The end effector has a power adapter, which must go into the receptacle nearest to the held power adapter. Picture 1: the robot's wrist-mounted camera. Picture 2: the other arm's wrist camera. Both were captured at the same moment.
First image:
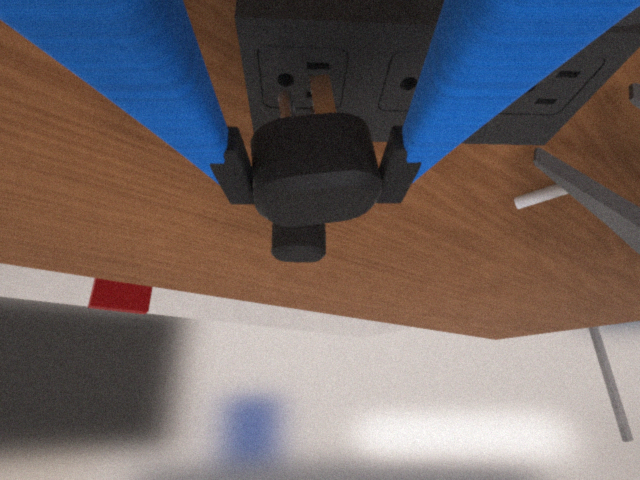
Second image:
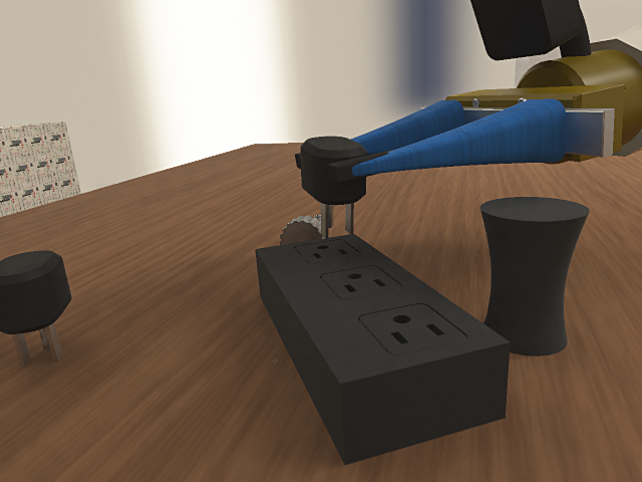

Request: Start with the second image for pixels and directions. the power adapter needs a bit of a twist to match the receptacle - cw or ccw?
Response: cw

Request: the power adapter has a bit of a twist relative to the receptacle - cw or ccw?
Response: ccw

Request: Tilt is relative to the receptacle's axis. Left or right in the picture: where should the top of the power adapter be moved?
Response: Left

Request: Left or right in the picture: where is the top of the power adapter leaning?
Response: Right

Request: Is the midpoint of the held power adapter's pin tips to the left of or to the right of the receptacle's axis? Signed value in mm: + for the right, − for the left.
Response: 3.7

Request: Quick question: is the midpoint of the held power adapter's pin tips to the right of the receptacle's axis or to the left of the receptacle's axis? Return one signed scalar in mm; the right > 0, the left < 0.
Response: 3.7

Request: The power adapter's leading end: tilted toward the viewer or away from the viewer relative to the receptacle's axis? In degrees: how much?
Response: 6° away

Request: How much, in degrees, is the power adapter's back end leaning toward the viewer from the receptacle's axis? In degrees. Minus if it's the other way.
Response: 6

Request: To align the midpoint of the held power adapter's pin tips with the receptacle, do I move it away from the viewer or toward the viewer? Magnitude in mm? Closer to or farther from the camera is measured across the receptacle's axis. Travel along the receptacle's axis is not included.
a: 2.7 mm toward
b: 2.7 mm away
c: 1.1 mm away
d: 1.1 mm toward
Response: d

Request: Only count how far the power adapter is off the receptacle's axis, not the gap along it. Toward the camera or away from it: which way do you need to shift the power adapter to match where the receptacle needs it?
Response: Toward
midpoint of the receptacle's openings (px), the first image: (302, 80)
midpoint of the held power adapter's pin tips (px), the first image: (303, 93)
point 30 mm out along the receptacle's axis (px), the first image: (302, 151)
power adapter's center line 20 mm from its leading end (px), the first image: (310, 142)
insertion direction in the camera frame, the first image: [-0.02, -0.92, 0.40]
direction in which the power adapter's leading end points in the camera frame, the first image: [-0.13, -0.91, 0.40]
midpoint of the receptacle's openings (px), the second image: (326, 250)
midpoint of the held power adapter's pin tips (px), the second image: (333, 230)
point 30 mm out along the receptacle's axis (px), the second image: (323, 190)
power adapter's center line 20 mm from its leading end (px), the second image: (333, 191)
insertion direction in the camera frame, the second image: [0.06, 0.95, 0.30]
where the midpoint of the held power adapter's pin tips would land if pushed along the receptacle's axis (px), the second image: (334, 249)
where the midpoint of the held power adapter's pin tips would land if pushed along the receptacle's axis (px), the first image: (303, 71)

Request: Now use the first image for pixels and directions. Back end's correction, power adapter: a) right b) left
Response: b
